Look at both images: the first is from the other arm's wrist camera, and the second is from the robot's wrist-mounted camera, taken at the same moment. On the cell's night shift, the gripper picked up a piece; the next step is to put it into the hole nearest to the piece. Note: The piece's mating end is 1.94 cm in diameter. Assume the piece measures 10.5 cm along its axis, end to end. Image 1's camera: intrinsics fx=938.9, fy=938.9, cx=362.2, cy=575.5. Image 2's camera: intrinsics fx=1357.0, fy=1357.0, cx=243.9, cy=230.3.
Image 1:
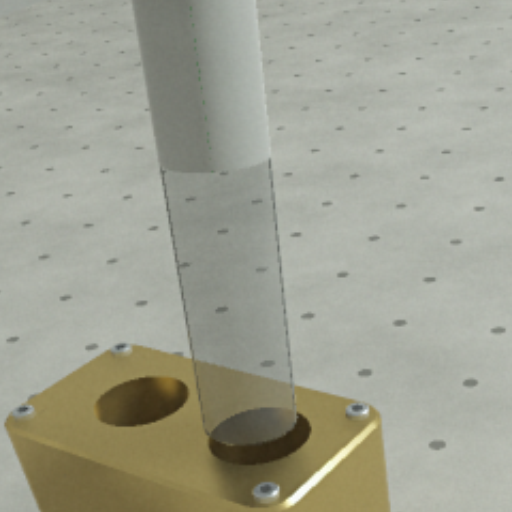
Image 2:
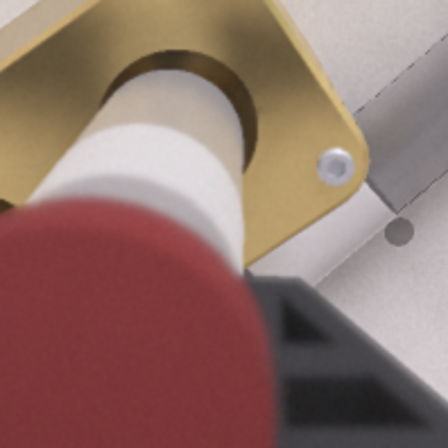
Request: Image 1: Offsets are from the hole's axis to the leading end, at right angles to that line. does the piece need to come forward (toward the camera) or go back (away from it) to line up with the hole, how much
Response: forward, 0.8 mm

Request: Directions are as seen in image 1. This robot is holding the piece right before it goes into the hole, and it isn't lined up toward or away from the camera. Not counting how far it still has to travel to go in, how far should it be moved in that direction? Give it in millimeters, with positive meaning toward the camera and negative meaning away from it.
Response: +0.8 mm

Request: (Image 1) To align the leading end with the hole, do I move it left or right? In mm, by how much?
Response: right, 1.4 mm

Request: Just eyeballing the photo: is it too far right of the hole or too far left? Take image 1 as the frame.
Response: It's too far left.

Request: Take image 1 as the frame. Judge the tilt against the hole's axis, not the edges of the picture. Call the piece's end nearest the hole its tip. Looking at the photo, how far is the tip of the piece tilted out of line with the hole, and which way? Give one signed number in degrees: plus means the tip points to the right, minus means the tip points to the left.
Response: -4°

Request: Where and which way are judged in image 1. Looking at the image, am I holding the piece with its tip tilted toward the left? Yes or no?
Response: Yes

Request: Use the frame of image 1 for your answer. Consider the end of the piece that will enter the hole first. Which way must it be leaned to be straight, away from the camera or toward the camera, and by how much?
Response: Away from the camera, 4°

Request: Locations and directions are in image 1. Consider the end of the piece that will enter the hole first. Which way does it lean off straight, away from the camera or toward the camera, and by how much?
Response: Toward the camera, 4°

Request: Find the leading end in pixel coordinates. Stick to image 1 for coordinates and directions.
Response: (250, 425)

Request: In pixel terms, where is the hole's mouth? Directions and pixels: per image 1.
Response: (259, 434)

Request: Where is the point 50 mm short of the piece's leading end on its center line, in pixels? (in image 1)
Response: (216, 170)

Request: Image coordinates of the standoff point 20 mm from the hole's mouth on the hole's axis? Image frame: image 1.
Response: (241, 347)

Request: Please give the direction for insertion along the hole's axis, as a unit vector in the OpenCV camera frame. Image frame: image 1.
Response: [0.10, 0.75, 0.66]

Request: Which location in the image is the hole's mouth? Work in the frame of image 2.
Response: (177, 129)

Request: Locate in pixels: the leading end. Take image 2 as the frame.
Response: (169, 142)

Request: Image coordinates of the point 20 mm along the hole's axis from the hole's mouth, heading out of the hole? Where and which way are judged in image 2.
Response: (177, 166)

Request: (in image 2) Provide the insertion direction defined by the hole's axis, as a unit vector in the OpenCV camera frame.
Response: [-0.05, -0.29, 0.96]

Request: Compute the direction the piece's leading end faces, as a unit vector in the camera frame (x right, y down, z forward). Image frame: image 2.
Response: [0.00, -0.22, 0.98]

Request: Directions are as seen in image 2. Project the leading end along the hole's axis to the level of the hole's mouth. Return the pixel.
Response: (169, 138)

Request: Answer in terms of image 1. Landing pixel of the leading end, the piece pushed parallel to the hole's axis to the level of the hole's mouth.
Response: (252, 434)
